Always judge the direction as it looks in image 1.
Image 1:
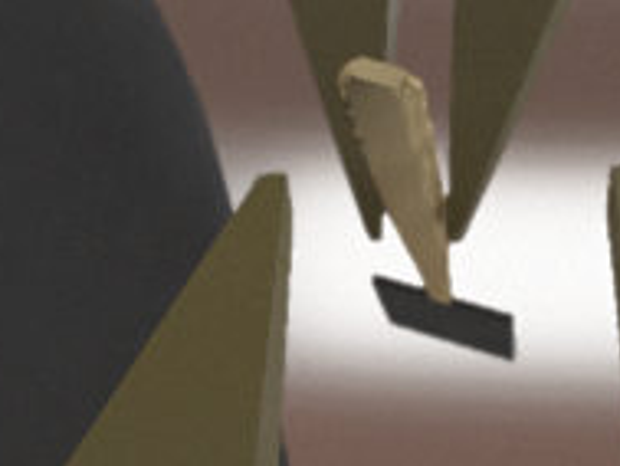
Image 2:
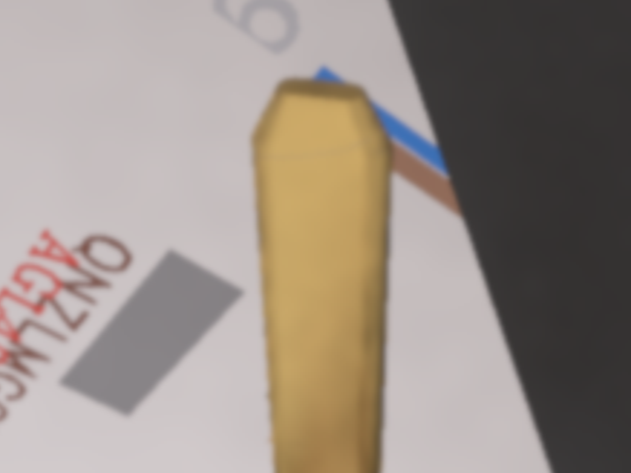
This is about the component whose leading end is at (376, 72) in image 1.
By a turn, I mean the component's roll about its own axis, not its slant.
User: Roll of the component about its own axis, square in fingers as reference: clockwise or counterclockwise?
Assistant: clockwise
